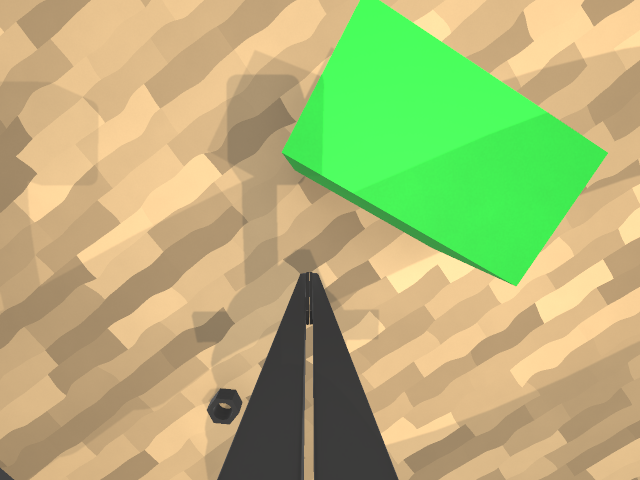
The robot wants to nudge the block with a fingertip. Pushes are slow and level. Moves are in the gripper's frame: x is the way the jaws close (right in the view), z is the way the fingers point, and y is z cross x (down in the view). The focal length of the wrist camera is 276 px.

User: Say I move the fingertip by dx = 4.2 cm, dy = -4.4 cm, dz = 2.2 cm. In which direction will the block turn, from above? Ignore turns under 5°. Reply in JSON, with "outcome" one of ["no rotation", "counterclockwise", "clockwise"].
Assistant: {"outcome": "no rotation"}

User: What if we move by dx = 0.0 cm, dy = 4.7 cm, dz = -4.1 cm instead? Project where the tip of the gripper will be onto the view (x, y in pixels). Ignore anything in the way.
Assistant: (309, 407)

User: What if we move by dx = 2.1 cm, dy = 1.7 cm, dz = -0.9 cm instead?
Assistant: (350, 313)

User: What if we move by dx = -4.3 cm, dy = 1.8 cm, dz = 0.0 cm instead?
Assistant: (231, 304)

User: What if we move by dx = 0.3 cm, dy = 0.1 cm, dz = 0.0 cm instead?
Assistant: (315, 280)

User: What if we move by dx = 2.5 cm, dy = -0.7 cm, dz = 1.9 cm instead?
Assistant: (355, 244)

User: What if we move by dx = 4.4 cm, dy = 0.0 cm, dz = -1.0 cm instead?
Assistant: (399, 292)

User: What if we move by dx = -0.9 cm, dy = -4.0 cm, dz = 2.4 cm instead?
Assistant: (291, 186)
